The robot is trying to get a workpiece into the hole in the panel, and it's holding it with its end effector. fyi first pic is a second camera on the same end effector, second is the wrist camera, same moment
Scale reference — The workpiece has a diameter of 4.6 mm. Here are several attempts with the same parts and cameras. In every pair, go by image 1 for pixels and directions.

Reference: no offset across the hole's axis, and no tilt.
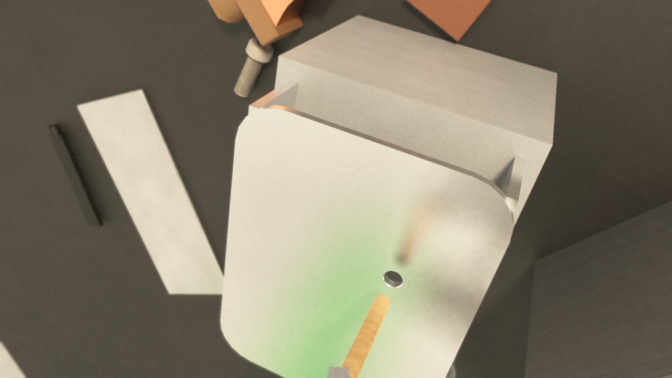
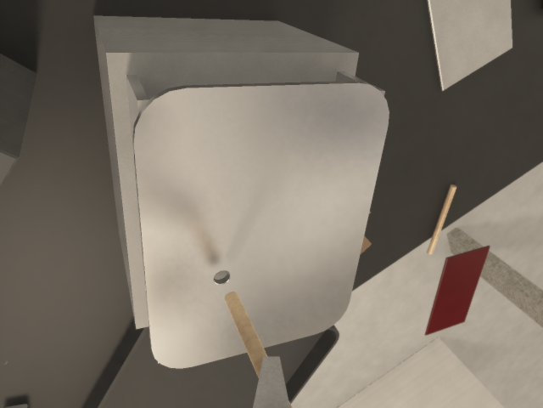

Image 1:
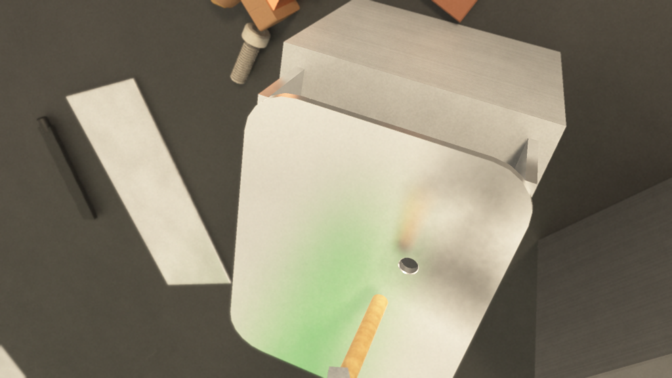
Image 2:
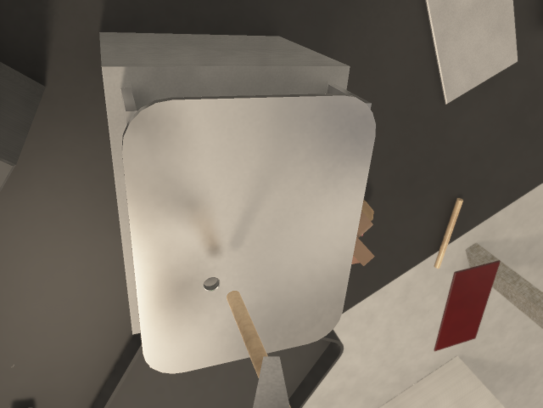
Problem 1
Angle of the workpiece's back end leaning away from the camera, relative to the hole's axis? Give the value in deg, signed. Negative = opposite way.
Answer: -2
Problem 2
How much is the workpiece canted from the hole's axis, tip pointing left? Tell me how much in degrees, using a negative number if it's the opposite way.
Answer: -1
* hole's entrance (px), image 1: [408, 266]
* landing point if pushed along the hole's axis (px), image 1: [391, 271]
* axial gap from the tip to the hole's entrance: 13.0 mm

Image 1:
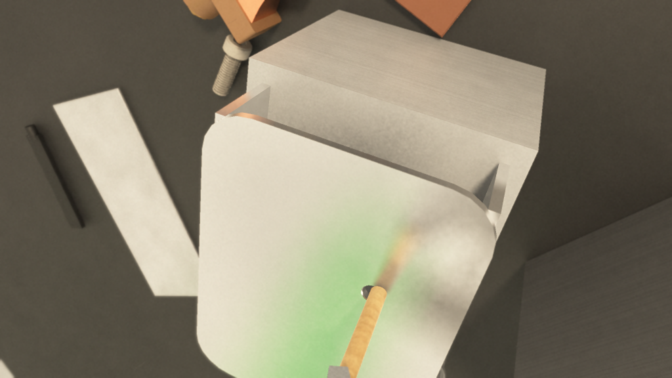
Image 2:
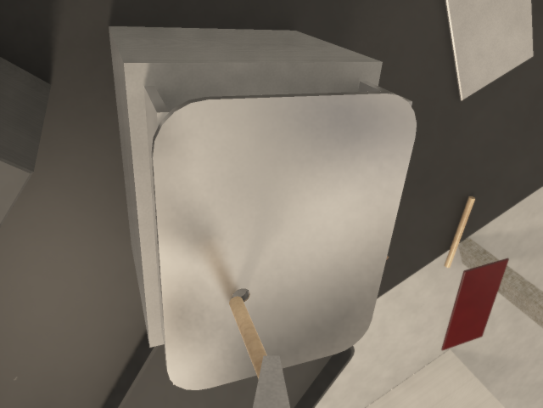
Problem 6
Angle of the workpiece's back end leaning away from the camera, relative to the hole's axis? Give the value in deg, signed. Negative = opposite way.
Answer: 3
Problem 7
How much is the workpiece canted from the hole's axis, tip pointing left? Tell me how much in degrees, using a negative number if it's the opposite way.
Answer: 2
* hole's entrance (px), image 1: [371, 294]
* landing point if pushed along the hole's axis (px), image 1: [379, 291]
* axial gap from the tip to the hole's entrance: 0.3 mm
